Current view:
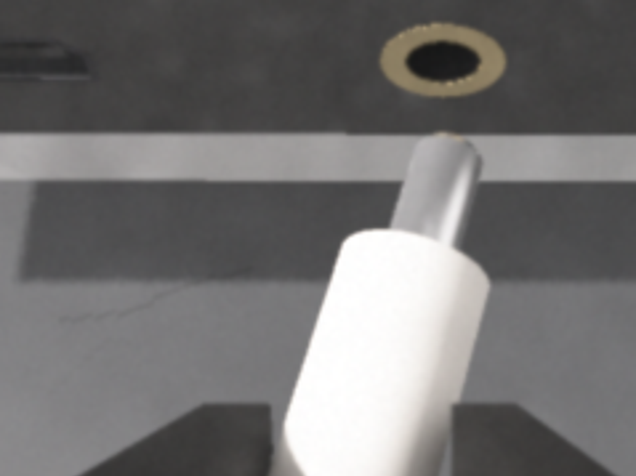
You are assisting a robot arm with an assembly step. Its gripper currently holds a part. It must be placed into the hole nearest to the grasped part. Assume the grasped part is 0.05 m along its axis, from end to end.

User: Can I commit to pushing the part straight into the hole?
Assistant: Not yet. Swing the part's tail end 14 degrees right, pivoting on its tip. Move the part 0.8 mm left. Then push it straight in.
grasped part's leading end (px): [452, 147]
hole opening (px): [443, 62]
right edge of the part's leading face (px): [475, 152]
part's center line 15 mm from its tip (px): [401, 317]
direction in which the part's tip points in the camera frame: [0.24, -0.85, 0.48]
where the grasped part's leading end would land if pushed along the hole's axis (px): [452, 61]
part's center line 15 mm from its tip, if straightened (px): [452, 322]
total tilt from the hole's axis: 14 degrees
